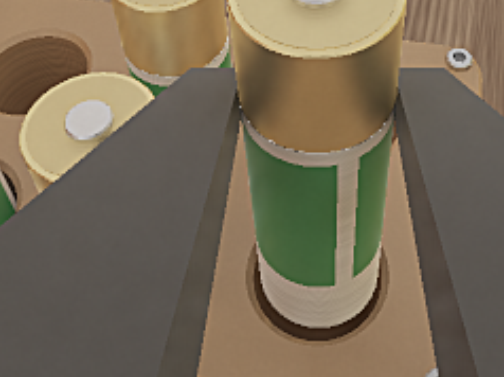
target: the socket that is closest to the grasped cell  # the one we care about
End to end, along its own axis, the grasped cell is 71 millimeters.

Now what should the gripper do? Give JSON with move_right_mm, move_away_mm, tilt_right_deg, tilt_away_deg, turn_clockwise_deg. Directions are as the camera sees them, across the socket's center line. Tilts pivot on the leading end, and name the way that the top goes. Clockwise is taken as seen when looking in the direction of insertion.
{"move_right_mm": -0.3, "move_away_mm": -0.5, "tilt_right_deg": 0, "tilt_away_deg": 0, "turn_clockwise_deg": 0}
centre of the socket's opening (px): [317, 272]
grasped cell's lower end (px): [319, 269]
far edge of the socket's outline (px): [317, 214]
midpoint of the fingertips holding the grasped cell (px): [317, 81]
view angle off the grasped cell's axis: 26°
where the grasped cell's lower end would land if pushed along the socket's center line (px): [319, 269]
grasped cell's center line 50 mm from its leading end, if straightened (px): [319, 93]
